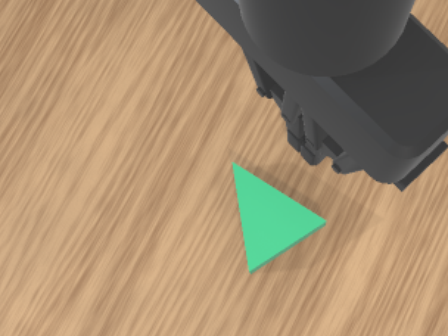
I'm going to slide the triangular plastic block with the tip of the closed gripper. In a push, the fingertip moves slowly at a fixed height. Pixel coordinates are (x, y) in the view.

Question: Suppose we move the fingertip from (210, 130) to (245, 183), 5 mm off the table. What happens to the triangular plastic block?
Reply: It slides along with almost no turn.

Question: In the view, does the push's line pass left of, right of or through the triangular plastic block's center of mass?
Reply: Through it

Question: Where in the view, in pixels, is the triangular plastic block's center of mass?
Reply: (269, 220)

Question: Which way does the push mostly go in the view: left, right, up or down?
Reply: down
